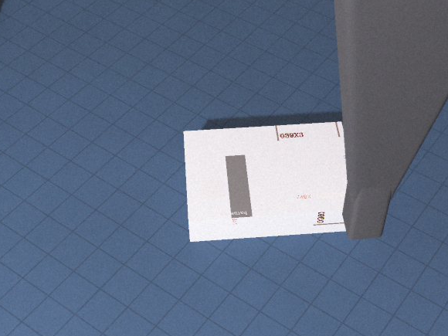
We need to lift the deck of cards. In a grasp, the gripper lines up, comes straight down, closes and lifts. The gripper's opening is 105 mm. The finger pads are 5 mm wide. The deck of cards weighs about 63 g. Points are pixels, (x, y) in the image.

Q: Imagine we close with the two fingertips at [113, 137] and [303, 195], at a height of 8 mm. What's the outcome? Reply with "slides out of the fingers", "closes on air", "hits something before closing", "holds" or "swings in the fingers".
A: hits something before closing
